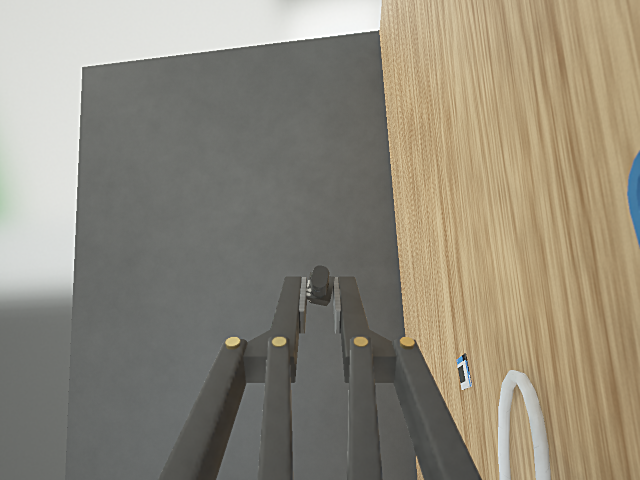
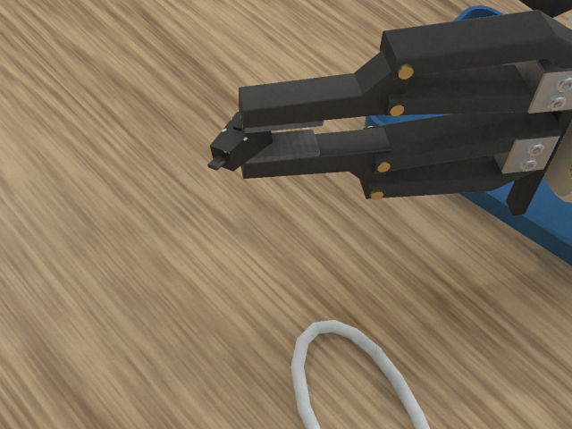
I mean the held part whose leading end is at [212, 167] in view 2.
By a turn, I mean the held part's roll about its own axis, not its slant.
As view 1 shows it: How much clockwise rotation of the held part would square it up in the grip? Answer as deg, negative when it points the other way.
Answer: -12
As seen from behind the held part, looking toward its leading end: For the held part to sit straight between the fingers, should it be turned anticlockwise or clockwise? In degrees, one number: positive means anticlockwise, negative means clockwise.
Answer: 12
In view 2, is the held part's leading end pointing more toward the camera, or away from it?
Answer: toward
